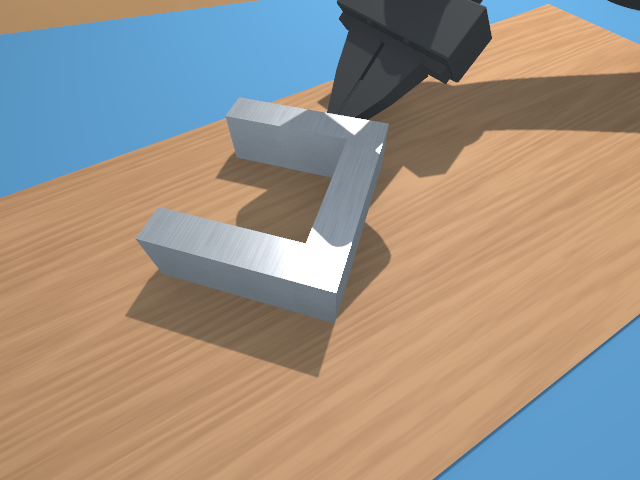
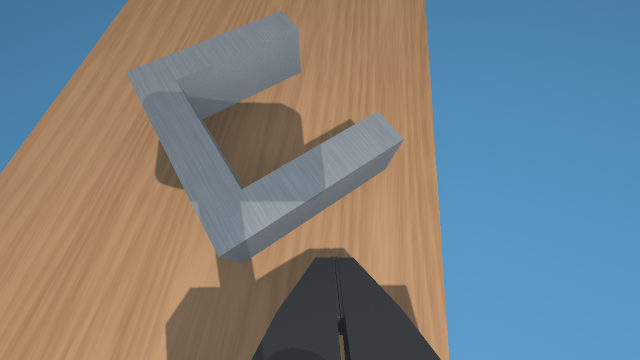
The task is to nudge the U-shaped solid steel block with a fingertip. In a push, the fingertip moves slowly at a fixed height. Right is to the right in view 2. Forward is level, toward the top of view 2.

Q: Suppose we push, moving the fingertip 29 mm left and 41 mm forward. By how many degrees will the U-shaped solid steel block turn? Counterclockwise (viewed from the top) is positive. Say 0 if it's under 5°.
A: 0

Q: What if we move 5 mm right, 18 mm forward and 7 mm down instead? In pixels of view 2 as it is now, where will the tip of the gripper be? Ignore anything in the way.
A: [340, 230]

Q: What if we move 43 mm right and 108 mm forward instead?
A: [392, 96]

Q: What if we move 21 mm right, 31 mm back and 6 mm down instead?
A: [379, 334]

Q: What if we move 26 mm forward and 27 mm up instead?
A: [337, 197]

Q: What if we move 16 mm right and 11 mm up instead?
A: [371, 262]
